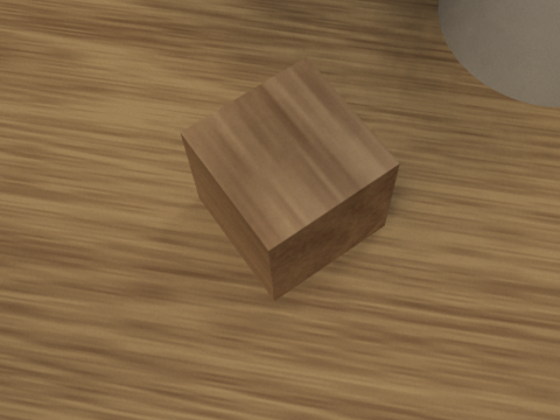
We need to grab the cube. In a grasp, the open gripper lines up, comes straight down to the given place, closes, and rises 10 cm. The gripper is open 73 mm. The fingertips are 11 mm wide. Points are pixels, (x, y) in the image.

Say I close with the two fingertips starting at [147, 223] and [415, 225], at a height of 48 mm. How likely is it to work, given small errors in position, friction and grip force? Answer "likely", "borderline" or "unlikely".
unlikely
